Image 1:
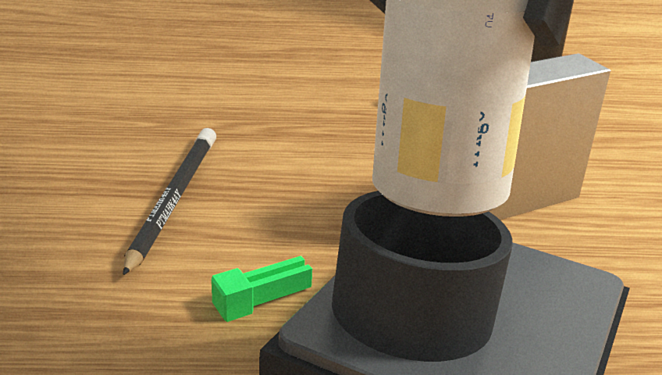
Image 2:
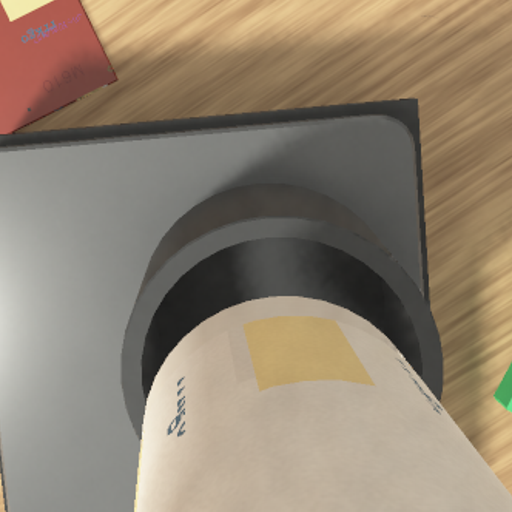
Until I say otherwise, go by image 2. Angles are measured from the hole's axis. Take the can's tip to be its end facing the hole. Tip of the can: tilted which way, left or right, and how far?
3° to the left

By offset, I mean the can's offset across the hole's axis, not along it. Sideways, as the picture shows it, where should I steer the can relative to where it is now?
Further right

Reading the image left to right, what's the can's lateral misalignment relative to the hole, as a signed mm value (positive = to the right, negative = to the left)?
-1.2 mm

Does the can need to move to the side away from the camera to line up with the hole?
No

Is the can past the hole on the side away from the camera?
Yes
